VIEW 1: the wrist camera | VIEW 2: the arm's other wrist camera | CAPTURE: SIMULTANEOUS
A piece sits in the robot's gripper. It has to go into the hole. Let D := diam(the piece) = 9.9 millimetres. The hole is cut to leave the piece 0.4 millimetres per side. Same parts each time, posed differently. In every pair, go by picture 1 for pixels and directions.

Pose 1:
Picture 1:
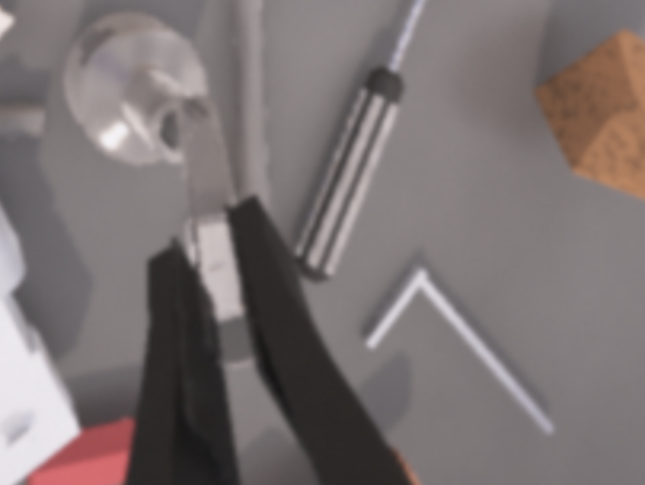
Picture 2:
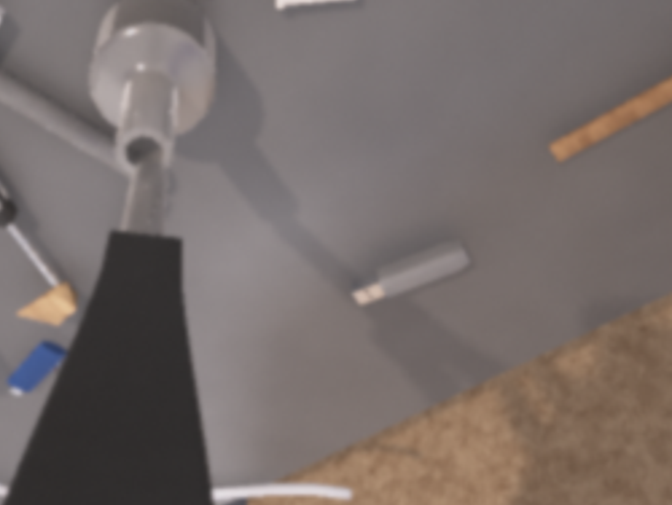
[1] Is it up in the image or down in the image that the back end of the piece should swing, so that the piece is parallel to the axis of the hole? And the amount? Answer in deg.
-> up, 9 degrees
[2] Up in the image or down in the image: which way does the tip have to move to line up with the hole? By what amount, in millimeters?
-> down, 4.6 mm
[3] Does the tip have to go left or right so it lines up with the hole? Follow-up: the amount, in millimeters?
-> left, 3.1 mm
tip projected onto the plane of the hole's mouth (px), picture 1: (191, 109)

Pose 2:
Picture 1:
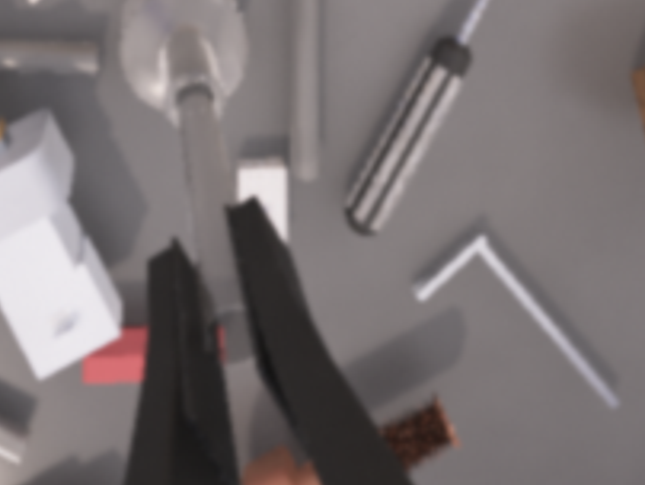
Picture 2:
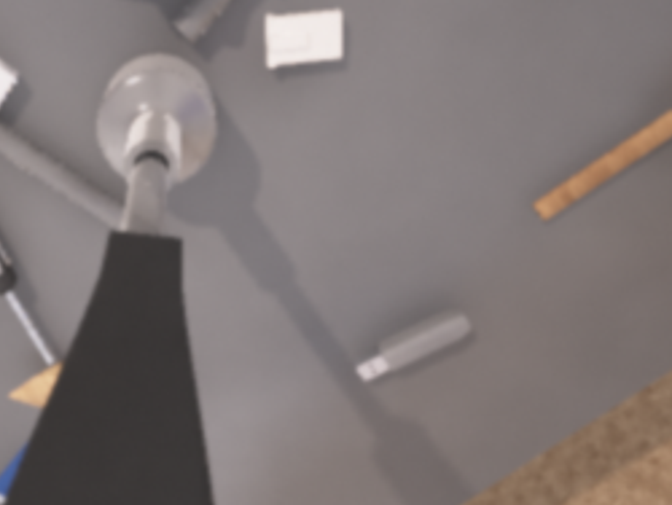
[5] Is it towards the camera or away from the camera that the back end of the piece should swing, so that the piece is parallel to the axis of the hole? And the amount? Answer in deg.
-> 0 degrees
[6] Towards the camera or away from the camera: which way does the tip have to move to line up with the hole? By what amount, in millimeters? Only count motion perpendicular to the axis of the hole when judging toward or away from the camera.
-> 0.0 mm
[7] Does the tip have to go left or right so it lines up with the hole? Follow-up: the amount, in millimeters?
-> 0.0 mm
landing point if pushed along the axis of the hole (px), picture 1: (194, 101)

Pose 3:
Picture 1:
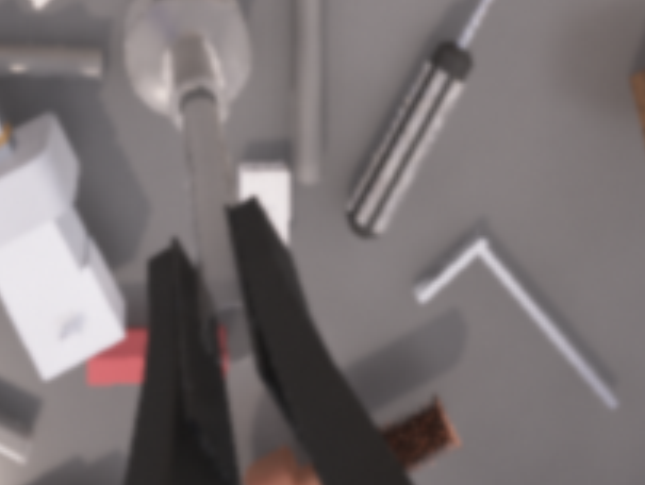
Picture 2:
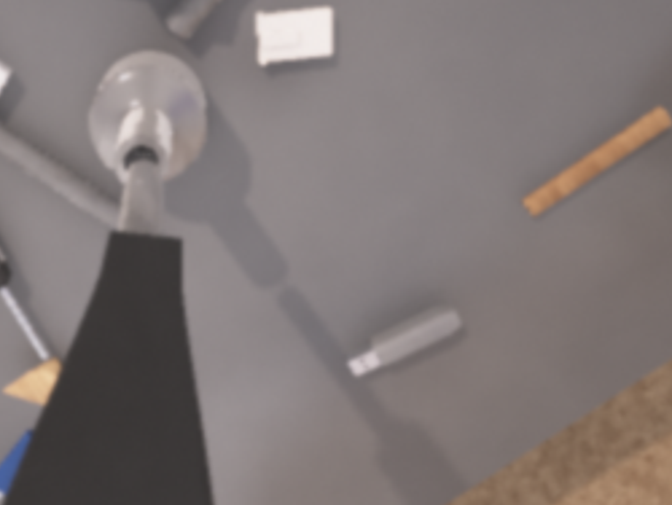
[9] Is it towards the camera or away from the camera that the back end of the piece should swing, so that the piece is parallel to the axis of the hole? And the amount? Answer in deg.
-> away, 1 degree
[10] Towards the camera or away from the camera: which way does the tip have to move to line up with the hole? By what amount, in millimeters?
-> away, 1.6 mm
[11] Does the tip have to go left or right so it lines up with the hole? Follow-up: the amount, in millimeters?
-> 0.0 mm
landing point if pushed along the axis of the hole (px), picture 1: (197, 100)

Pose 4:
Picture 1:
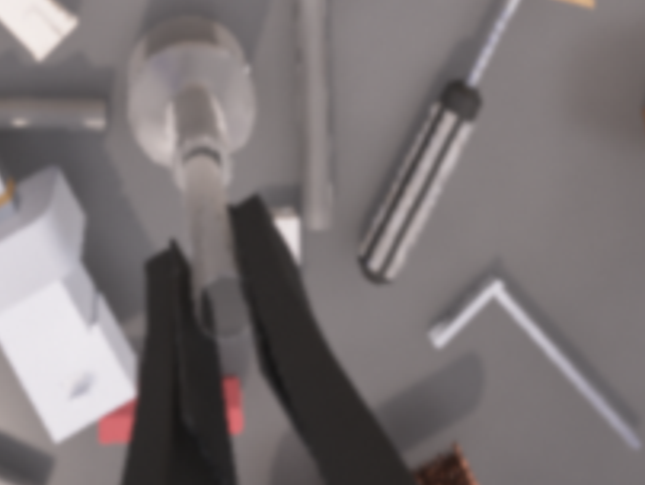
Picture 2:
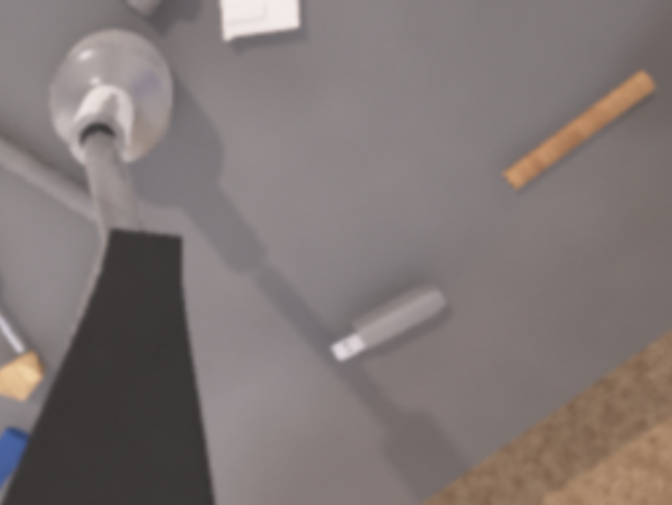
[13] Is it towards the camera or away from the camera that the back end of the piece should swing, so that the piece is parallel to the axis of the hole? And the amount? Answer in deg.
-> away, 14 degrees
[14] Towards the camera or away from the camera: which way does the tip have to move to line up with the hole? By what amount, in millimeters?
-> away, 1.6 mm
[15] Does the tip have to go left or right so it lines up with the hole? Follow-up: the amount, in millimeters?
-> right, 0.7 mm
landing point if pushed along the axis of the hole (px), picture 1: (198, 161)
